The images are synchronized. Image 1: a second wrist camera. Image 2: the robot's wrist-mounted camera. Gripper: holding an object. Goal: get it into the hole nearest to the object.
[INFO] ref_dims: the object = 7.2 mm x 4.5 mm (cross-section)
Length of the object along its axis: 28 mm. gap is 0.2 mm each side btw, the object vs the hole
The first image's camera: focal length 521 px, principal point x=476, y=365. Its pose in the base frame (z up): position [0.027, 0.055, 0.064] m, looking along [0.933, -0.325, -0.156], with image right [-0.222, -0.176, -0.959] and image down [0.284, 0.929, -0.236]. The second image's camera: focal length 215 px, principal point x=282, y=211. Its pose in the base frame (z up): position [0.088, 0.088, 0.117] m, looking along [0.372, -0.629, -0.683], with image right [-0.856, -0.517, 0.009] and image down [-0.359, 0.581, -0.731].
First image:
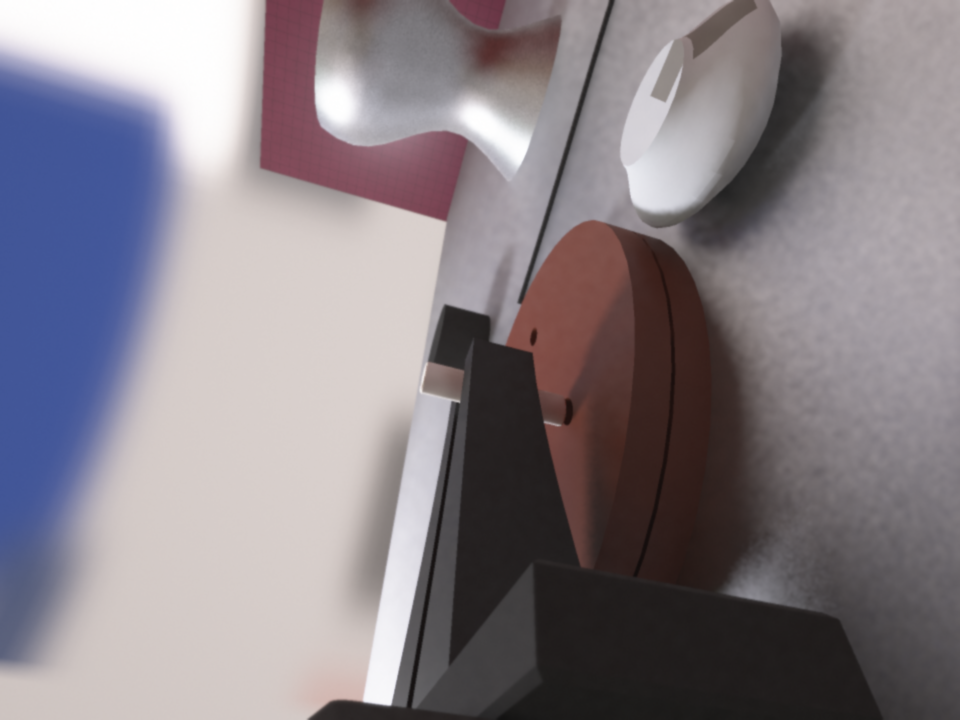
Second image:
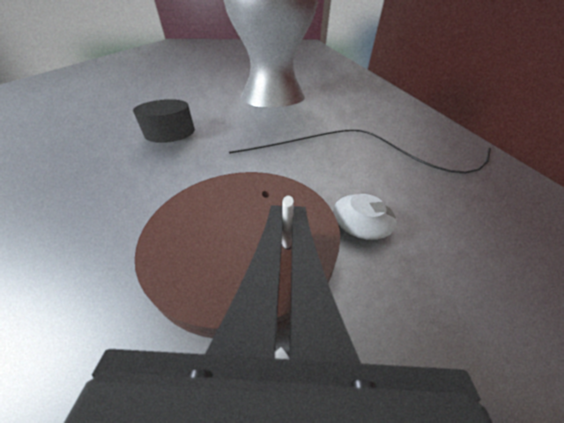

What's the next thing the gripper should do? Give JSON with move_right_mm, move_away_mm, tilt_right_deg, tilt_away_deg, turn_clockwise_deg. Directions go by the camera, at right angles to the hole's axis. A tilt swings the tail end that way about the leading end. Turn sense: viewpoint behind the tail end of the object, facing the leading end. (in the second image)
{"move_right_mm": 0.0, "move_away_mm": 0.2, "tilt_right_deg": 0, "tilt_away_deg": -1, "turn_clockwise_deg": -21}
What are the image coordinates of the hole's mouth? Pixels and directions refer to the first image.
x=567, y=411
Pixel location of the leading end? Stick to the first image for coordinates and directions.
x=561, y=410
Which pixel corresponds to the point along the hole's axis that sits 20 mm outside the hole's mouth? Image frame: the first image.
x=468, y=387
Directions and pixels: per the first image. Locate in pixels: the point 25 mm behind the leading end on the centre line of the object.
x=437, y=380
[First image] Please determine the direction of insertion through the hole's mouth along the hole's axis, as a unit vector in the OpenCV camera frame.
[0.96, 0.24, 0.16]
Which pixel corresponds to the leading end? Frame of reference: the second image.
x=286, y=242
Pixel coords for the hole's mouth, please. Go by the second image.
x=286, y=243
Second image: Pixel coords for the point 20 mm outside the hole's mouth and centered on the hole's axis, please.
x=287, y=216
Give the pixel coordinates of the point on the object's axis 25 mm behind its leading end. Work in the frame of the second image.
x=288, y=205
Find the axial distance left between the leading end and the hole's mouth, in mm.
1 mm
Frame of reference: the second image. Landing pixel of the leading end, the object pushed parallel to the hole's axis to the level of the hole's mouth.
x=286, y=244
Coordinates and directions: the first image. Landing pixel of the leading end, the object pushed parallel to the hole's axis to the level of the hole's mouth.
x=567, y=411
